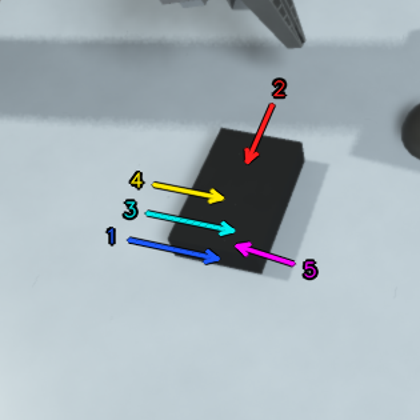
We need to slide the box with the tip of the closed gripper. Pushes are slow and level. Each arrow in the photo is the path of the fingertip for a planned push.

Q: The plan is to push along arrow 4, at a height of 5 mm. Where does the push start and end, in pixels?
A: From (154, 184) to (221, 198)

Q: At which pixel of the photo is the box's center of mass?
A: (240, 197)

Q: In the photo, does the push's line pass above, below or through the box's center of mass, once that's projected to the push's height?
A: Through it

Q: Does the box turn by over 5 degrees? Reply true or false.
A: false
